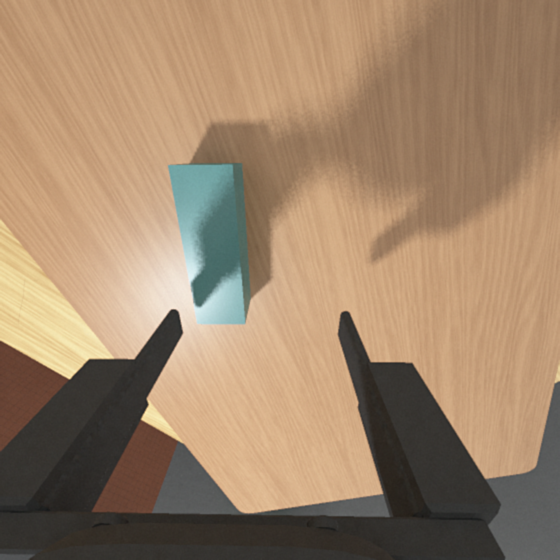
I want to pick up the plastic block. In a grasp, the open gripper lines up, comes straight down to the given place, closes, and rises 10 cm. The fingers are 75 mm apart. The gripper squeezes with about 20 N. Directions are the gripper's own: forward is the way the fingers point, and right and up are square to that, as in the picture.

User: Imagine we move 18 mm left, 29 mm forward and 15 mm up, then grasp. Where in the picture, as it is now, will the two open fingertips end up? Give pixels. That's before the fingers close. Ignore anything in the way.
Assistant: (164, 267) and (298, 269)

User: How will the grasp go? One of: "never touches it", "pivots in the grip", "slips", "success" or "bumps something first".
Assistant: success
